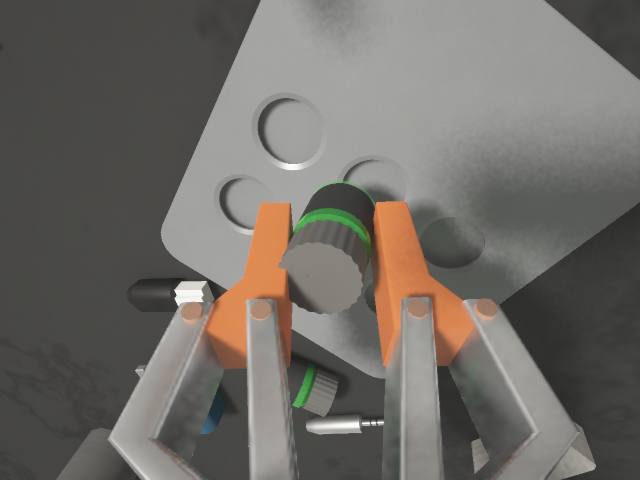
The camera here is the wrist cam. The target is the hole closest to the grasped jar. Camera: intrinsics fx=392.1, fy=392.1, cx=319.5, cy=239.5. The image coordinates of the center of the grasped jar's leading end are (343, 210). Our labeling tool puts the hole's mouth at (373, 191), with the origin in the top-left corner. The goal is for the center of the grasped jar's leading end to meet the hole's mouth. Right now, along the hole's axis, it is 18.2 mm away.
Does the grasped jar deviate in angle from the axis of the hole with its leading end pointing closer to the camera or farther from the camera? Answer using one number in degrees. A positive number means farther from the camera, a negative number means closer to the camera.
4
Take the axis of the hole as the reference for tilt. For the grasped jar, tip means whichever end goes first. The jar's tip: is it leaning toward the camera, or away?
away
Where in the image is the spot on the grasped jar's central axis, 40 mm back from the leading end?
(319, 279)
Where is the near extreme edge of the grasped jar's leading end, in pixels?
(349, 185)
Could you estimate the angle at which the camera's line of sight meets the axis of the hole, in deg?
26°
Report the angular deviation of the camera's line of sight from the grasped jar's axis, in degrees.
26°
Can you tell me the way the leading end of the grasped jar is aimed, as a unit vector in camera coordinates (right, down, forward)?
[0.19, -0.48, 0.85]
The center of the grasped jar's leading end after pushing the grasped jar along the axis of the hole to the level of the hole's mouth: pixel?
(350, 187)
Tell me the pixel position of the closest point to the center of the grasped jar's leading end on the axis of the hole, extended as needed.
(367, 215)
